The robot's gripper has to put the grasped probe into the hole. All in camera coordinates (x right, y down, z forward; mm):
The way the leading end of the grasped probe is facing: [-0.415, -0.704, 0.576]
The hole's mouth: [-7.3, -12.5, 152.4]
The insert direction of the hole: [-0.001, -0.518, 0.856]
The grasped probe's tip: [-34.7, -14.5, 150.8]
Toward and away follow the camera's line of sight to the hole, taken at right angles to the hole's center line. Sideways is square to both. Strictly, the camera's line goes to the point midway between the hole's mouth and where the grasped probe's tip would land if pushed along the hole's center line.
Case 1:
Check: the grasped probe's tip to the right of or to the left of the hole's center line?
left
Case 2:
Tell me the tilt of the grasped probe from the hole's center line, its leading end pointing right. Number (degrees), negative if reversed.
-29
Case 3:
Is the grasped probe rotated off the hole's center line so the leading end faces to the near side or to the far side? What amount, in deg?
11° to the near side
